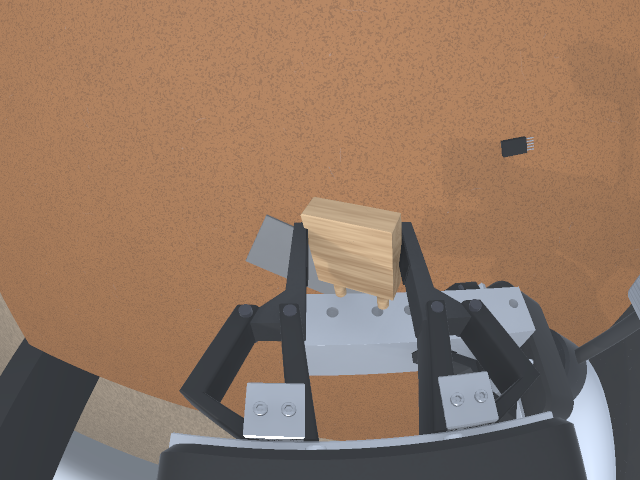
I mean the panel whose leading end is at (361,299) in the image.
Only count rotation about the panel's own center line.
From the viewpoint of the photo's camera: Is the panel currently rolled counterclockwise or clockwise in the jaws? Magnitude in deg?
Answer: 27 deg clockwise
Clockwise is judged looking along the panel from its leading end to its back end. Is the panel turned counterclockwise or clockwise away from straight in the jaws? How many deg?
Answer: 27 deg counterclockwise
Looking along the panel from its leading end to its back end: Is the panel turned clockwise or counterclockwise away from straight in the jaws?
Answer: counterclockwise
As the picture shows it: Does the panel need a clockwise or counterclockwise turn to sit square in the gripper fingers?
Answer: counterclockwise
